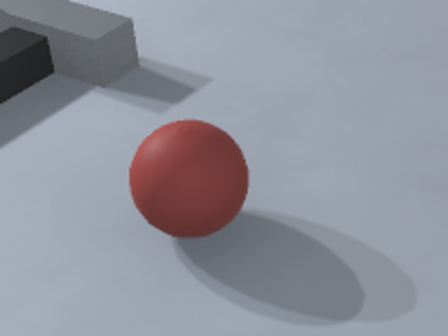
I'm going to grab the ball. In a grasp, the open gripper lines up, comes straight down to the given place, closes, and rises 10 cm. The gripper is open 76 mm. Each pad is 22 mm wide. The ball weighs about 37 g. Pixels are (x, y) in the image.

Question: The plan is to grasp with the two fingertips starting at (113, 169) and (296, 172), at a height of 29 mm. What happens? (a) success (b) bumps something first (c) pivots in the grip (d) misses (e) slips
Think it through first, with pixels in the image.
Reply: Way in: clear.
The fingers overlap it by 20 mm from their tips.
Width at the pads: 46 mm
Once gripped, the pads press on it about 10° from head-on.
Weight: about 37 g
Center of mass: (189, 179), 0 mm horizontally from the middle of where it's gripped
The pads can hold that.
Answer: a
